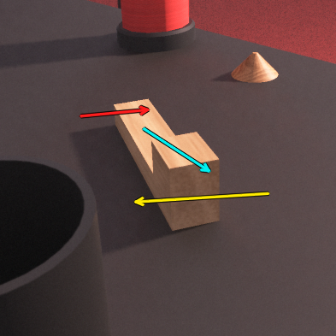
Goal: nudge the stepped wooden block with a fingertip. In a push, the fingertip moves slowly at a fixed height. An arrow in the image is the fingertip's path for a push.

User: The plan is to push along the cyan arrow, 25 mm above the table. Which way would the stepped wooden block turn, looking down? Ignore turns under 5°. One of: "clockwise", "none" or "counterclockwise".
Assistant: none
